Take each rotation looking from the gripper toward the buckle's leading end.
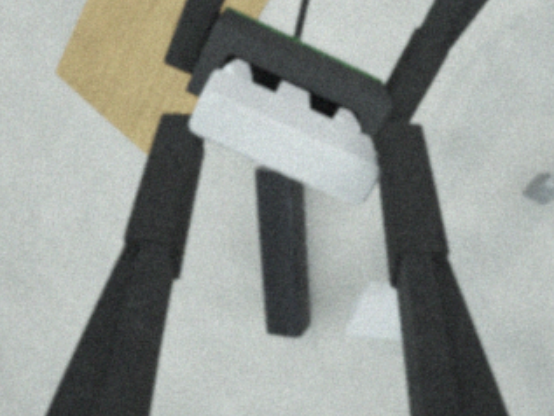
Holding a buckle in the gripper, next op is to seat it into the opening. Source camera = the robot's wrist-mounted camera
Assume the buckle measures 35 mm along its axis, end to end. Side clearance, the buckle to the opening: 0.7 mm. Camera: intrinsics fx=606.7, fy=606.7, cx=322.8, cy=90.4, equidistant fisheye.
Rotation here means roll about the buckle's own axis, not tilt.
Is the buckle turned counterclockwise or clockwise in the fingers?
clockwise
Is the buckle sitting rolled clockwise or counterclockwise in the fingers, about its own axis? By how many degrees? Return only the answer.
clockwise, 24 degrees
